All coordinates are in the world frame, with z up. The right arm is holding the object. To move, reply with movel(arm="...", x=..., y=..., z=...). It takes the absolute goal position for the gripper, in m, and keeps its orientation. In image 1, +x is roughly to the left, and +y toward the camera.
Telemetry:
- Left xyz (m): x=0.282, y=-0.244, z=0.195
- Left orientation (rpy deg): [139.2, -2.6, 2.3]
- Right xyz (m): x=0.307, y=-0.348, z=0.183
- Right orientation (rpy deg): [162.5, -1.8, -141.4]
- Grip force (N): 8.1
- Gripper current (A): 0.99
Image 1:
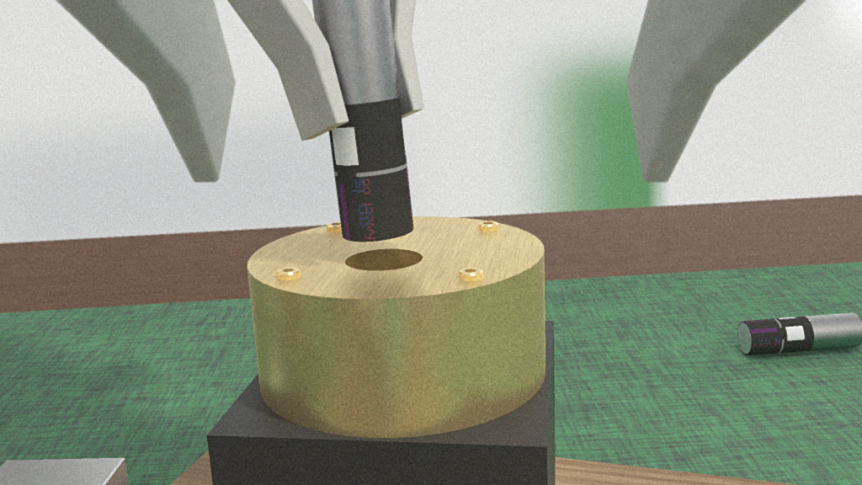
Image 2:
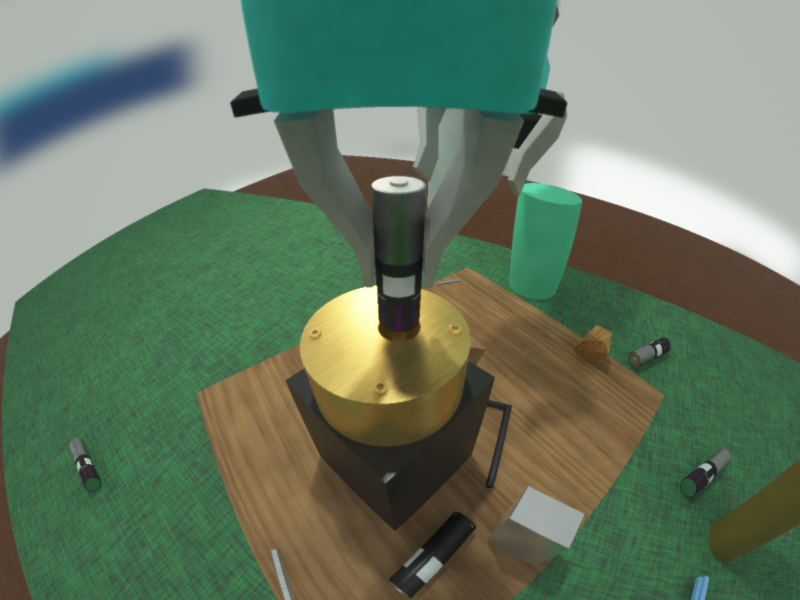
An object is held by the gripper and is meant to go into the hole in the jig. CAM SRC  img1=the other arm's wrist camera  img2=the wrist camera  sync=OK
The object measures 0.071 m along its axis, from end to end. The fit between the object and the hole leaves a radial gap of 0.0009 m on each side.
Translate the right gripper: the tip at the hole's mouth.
movel(arm="right", x=0.306, y=-0.346, z=0.176)

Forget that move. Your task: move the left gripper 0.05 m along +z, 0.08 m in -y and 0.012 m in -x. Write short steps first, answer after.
Now at x=0.282, y=-0.244, z=0.195
Move by x=-0.012, y=-0.080, z=0.050
x: 0.282 - 0.012 = 0.270
y: -0.244 - 0.080 = -0.324
z: 0.195 + 0.050 = 0.245
Answer: movel(arm="left", x=0.270, y=-0.324, z=0.245)
